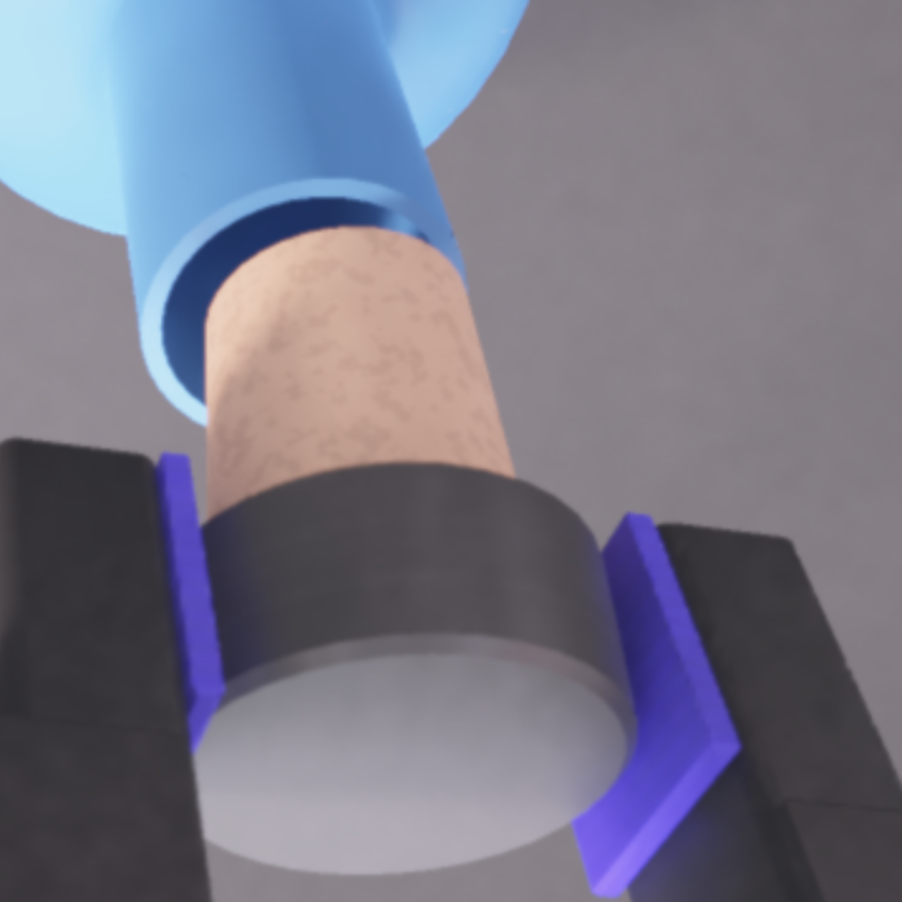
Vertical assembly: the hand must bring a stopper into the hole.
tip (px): (335, 322)
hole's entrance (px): (302, 318)
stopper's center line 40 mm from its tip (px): (384, 712)
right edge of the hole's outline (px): (445, 277)
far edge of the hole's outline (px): (329, 420)
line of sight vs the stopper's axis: 47.2°
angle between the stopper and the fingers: 8.5°
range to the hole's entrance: 16.7 cm
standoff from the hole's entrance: 4 mm
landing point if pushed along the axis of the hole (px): (328, 297)
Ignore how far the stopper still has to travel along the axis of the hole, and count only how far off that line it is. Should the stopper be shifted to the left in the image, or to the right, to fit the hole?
It should be shifted to the left.
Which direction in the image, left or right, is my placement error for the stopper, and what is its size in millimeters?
Right, 3 mm
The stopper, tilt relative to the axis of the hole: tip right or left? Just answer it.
right
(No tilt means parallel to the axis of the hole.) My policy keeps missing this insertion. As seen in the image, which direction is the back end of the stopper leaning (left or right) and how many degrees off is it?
Left, 5.2 degrees
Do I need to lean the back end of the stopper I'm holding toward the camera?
Yes.
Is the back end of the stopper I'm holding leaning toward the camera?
No.
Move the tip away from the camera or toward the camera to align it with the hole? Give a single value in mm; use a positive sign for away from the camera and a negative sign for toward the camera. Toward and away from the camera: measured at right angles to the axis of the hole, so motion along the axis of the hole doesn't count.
2
